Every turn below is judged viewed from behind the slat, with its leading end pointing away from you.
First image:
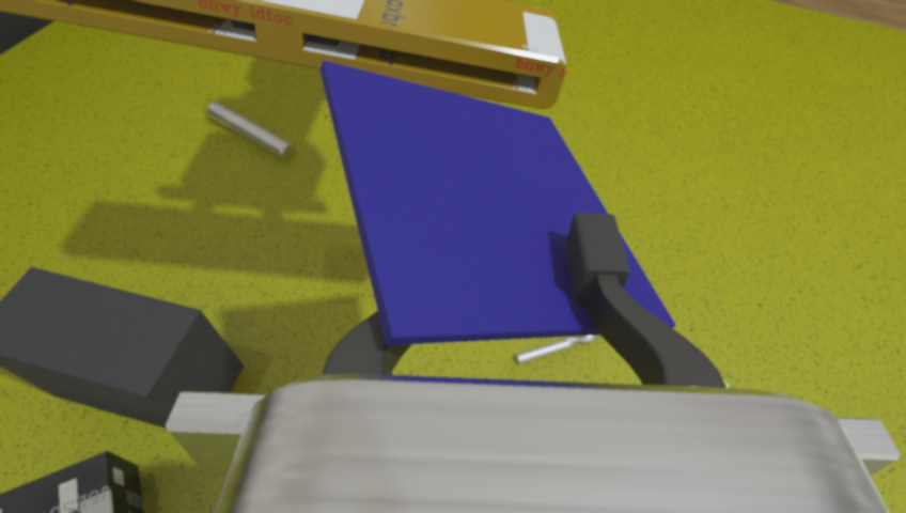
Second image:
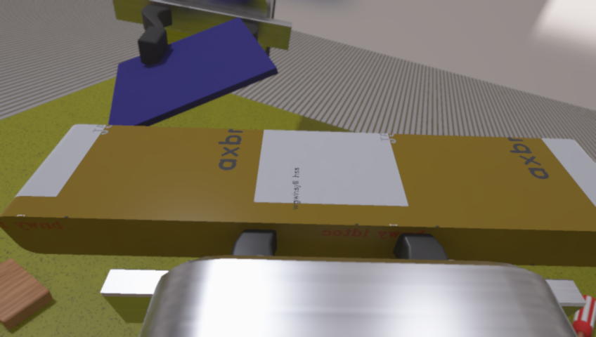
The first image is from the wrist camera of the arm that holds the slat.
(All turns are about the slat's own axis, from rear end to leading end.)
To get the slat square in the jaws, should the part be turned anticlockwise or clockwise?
Anticlockwise
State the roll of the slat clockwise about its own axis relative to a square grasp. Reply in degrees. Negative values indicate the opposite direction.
26
